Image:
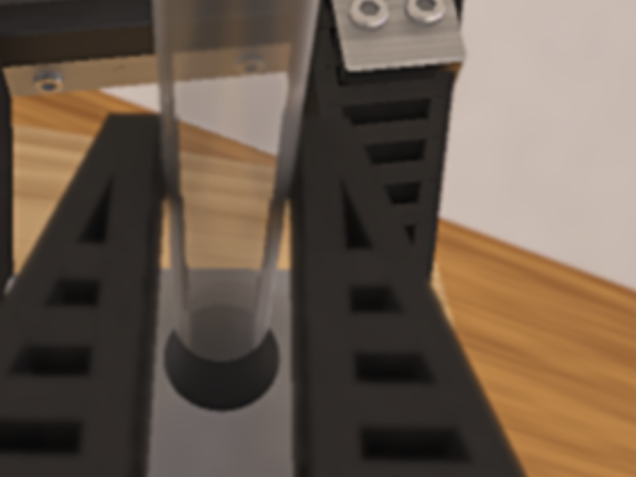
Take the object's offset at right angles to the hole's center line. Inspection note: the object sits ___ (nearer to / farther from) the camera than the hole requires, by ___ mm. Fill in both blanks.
Farther from, 4.5 mm
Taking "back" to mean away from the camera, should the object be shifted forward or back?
forward
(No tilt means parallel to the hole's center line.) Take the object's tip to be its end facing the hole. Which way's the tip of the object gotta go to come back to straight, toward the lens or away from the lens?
Toward
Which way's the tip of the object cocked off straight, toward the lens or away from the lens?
Away
